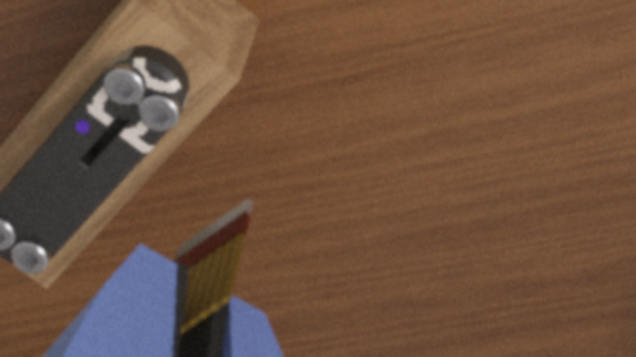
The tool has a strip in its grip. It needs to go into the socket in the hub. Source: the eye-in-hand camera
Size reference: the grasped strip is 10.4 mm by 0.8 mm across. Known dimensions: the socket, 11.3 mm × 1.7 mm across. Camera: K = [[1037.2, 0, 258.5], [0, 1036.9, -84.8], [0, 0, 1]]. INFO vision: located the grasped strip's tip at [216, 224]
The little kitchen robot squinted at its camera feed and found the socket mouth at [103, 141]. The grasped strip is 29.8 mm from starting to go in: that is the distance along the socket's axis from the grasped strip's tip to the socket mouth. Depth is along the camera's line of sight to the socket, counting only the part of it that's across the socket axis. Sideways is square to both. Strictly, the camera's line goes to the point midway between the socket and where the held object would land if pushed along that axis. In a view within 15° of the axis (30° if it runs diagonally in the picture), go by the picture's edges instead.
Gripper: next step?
Tilt the strip's rear end 15 deg to the far side, pivoting on its tip. Twist it 14 deg counterclockwise, as seen from its rear end. Shift the strip 18 mm left and 17 mm to the far side. Then guide it straight in.
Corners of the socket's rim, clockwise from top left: [120, 114], [129, 121], [87, 168], [78, 161]
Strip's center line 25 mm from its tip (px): [186, 326]
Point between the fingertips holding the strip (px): [180, 298]
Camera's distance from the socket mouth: 16.3 cm
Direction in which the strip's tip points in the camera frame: [0.07, -0.09, 0.99]
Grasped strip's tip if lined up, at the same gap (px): [35, 269]
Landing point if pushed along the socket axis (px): [253, 99]
